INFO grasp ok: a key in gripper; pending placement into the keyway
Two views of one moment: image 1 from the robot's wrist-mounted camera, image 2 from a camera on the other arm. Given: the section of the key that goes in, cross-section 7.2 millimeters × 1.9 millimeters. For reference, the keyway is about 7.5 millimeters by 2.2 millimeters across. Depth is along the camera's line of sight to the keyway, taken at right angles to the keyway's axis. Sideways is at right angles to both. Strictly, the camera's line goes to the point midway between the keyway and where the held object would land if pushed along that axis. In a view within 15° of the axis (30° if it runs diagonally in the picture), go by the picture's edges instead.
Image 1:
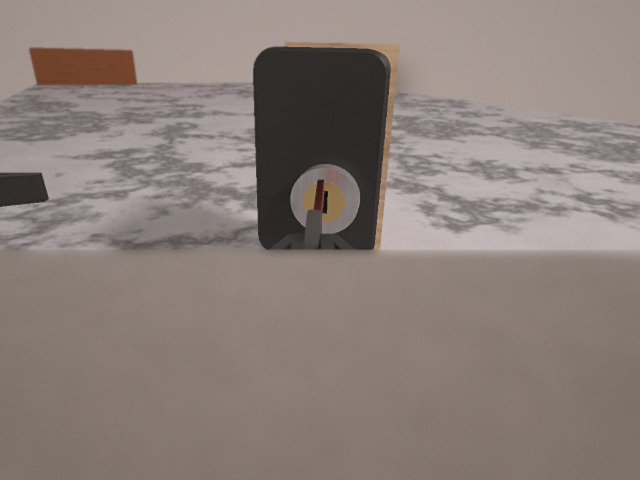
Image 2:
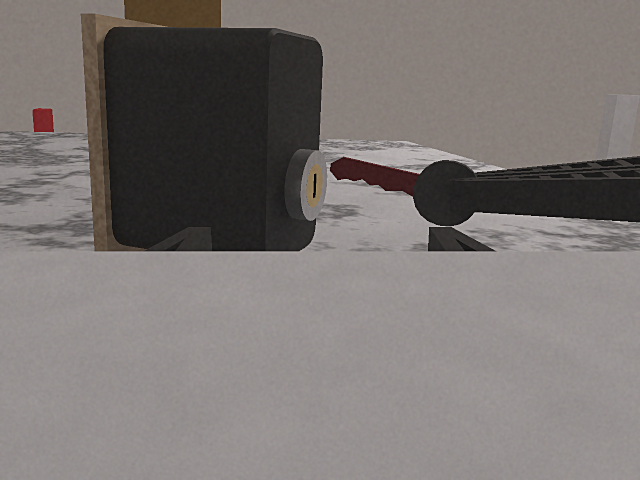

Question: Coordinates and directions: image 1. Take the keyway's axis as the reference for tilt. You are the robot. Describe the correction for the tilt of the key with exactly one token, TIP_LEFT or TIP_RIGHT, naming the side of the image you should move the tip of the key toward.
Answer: TIP_RIGHT

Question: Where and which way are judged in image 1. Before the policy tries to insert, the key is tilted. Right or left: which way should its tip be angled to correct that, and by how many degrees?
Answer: Right, 9 degrees

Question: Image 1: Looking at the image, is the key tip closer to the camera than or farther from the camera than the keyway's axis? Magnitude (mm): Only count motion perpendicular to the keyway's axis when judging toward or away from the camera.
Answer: 6 mm closer

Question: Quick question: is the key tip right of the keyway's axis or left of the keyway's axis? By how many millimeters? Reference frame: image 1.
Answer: 3 mm left

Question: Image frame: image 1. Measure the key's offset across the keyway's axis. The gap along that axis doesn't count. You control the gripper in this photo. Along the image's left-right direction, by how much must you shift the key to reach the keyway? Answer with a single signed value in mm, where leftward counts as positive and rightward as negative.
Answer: -3 mm

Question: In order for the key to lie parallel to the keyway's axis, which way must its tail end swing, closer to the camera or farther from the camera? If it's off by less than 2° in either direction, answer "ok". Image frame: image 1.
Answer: Closer

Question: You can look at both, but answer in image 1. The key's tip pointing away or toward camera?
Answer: toward
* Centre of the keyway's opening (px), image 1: (324, 202)
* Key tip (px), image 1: (321, 186)
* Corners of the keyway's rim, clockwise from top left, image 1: (321, 190), (328, 190), (327, 213), (320, 213)
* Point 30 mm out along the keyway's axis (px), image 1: (306, 239)
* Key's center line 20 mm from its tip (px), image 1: (317, 219)
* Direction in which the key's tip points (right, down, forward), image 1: [0.07, -0.53, 0.84]
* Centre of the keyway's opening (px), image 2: (314, 185)
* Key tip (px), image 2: (331, 166)
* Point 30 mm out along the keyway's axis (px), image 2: (411, 196)
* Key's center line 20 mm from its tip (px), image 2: (396, 181)
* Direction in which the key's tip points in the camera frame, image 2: [-0.95, -0.25, 0.20]
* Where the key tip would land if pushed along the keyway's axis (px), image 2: (315, 164)
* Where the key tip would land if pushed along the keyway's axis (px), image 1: (323, 182)
